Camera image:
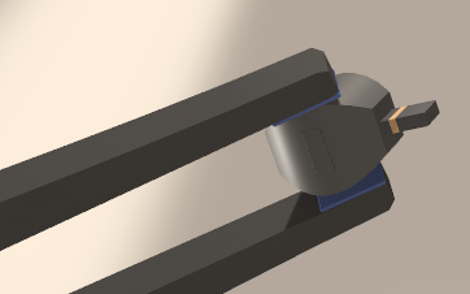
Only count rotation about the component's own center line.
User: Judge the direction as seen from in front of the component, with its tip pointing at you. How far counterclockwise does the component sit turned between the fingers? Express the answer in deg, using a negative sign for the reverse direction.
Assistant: -18
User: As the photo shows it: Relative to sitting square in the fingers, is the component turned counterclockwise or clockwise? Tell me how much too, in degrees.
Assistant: clockwise, 18°
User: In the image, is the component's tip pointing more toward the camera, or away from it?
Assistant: toward
